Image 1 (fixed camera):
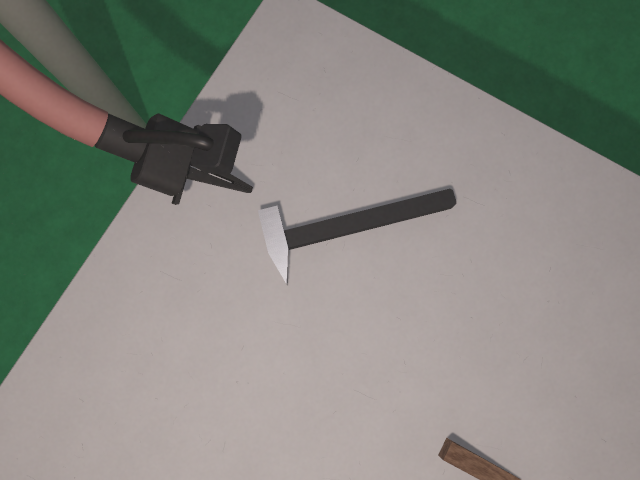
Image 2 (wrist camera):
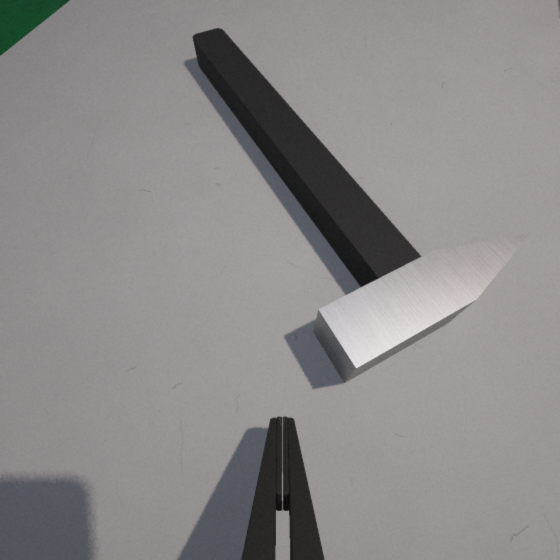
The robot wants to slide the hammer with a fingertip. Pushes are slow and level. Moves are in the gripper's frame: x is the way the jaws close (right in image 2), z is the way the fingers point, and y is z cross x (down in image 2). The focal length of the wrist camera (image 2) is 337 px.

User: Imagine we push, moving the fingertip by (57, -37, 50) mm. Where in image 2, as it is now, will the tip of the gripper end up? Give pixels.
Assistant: (409, 272)

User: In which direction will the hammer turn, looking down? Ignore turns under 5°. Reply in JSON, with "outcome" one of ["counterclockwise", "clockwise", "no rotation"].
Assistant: {"outcome": "counterclockwise"}
